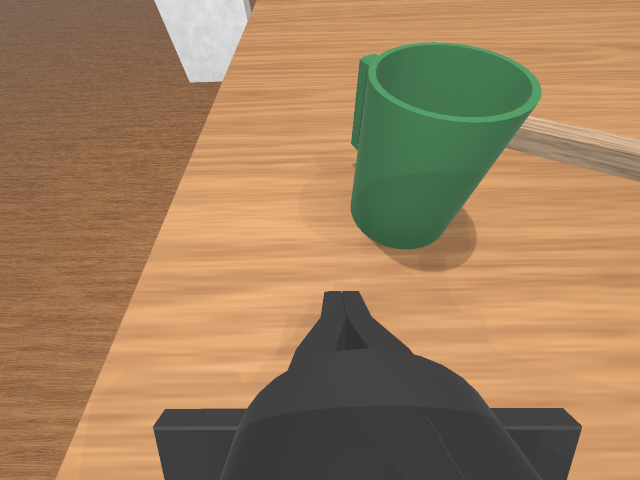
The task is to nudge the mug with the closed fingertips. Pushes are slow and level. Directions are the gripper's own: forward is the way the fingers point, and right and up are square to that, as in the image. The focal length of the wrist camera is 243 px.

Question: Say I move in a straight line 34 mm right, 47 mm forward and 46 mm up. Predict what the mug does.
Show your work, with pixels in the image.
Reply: The push goes from (341, 307) to (384, 216).
In the image, it goes mostly up.
The center of mass is at (408, 161). Projected to the push's height, it's at (396, 192).
The push's line passes through the center of mass.
Pushing up, through the center of mass, slides it with almost no turn.
Answer: It slides along with almost no turn.
